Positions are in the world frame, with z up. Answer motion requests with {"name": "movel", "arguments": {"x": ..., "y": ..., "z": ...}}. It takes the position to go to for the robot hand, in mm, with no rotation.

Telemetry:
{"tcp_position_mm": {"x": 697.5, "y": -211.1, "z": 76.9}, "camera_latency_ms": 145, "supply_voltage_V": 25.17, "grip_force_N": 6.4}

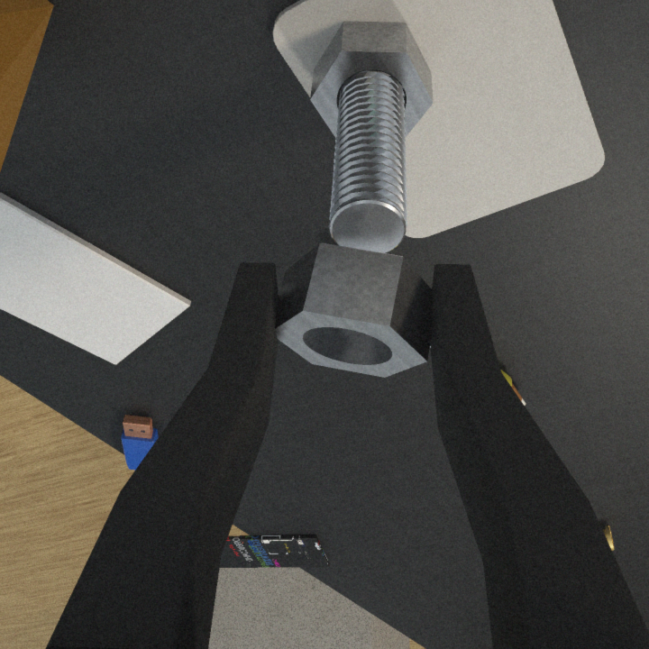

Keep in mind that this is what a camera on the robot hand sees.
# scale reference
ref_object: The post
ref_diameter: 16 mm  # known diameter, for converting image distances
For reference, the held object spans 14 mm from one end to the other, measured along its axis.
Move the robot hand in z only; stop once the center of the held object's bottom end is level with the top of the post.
{"name": "movel", "arguments": {"x": 697.5, "y": -211.1, "z": 63.6}}
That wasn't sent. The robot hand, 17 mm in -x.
{"name": "movel", "arguments": {"x": 680.5, "y": -211.1, "z": 76.9}}
